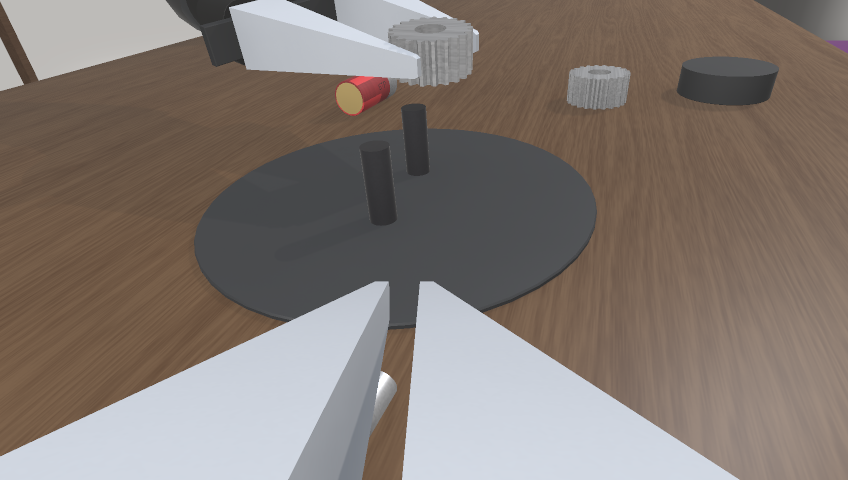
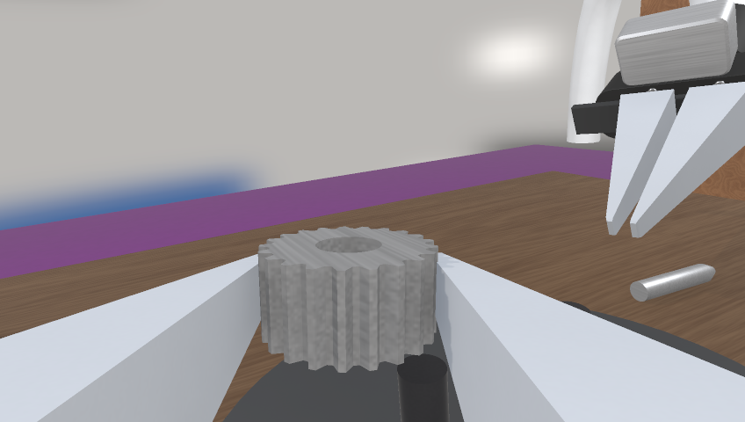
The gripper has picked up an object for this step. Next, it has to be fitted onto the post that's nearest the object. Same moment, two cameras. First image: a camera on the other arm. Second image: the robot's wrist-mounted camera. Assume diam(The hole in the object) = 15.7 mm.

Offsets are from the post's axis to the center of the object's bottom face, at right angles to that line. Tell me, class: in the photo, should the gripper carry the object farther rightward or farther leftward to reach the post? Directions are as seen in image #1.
It should carry it farther leftward.
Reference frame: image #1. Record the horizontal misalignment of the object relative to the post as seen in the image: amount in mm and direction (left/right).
10.8 mm right
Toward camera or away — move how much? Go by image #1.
13.5 mm toward the camera.
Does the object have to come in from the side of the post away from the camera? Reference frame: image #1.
Yes
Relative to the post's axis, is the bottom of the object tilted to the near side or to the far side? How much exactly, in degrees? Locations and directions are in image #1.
7° to the far side
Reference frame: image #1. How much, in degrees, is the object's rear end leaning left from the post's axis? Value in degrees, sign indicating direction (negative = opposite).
-1
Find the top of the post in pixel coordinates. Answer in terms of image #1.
x=413, y=107
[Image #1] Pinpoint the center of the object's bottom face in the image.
x=432, y=71
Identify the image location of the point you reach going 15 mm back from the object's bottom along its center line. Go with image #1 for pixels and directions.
x=430, y=41
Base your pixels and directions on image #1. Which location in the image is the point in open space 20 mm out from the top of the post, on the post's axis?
x=410, y=66
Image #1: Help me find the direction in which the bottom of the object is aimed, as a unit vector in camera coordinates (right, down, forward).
[0.05, 0.77, 0.63]
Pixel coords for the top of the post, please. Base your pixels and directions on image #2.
x=422, y=368
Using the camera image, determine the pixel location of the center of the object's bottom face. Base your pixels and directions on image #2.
x=349, y=327
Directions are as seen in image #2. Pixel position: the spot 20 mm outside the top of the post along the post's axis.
x=417, y=296
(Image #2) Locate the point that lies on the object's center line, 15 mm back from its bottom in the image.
x=349, y=268
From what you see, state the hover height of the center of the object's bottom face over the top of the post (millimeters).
14.1
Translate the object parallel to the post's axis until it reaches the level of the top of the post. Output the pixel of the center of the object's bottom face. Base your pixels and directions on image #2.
x=354, y=377
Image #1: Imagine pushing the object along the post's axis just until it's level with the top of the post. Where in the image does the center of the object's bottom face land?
x=433, y=98
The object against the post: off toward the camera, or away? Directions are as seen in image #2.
toward the camera
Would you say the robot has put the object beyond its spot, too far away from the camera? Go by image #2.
No
